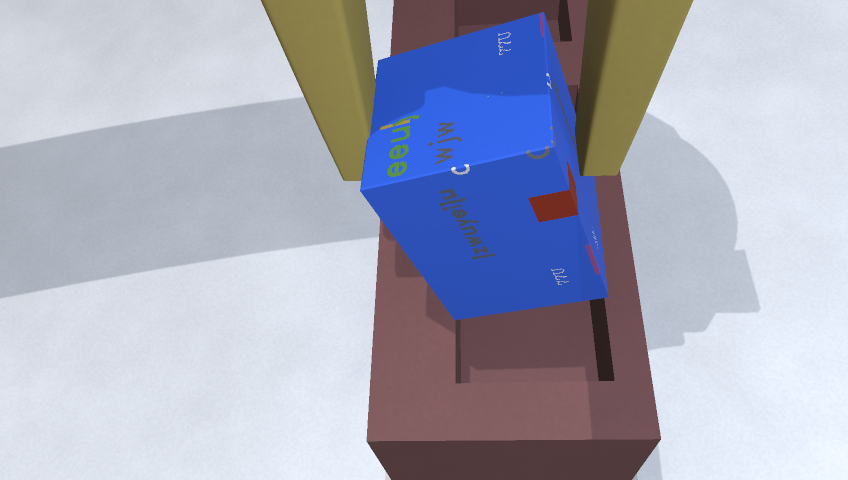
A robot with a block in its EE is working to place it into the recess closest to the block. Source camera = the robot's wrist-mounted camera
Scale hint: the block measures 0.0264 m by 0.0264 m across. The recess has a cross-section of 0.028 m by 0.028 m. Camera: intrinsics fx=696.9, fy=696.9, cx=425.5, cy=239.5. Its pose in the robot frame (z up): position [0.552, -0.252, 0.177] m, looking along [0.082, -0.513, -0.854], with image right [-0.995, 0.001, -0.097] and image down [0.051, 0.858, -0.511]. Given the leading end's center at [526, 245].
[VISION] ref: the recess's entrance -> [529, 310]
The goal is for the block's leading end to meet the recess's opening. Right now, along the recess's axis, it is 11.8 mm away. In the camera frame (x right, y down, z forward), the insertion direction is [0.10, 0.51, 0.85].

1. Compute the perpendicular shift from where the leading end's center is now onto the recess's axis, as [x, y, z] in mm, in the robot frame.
[-0.4, 7.2, 0.0]

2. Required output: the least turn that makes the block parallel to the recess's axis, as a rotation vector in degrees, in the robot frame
[-6, -16, 0]

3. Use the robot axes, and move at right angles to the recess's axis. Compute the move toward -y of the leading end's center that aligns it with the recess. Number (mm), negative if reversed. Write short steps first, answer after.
Move to the right ≈ 1.3 mm, along [-0.99, 0.13, 0.00]
Move away from the viewer ≈ -7.1 mm, along [-0.13, -0.99, 0.00]
y: 1.3 × 0.13 + -7.1 × -0.99 = 7.2 mm
Answer: -7.2

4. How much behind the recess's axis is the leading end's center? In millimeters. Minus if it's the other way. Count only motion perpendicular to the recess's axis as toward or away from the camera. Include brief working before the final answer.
Leading end at [526, 245], recess at [529, 310]
Gap along the axis ≈ 11.8 mm
Pushed straight in, it lands at [524, 276]
Its miss has a component of 33.6 px away from the viewer
Scale that way ≈ 4.71 px/mm
Offset = 33.6 / 4.71 = 7.1 mm
Answer: 7.1

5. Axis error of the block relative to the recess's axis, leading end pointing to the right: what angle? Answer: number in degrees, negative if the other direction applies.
17

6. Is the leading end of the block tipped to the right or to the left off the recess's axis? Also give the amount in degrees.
17° right

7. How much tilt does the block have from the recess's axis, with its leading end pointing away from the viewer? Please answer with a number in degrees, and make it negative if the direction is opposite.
-3

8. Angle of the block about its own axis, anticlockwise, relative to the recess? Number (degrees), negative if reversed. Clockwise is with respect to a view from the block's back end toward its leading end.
-1

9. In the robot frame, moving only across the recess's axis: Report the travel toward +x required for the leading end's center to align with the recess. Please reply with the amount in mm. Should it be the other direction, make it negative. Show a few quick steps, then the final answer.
Move to the right ≈ 1.3 mm, along [-0.99, 0.13, 0.00]
Move away from the viewer ≈ -7.1 mm, along [-0.13, -0.99, 0.00]
x: 1.3 × -0.99 + -7.1 × -0.13 = -0.4 mm
Answer: -0.4

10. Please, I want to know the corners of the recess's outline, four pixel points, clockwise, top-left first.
[455, 248], [597, 243], [614, 380], [455, 383]

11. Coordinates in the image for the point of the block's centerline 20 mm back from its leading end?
[492, 175]

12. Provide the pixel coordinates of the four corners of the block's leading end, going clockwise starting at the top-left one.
[458, 202], [594, 174], [608, 298], [455, 320]

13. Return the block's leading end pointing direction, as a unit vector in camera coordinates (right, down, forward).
[0.37, 0.55, 0.74]

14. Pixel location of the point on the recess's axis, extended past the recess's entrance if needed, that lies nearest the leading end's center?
[531, 281]
